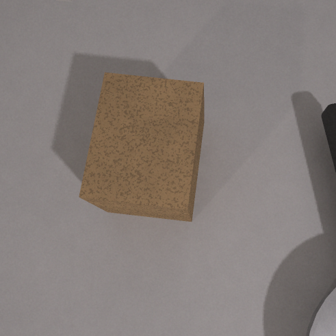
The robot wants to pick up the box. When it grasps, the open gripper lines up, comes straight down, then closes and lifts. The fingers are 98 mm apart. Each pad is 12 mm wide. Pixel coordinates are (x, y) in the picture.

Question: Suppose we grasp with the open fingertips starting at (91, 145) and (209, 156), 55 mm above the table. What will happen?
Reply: It's held firmly, and lifts cleanly.
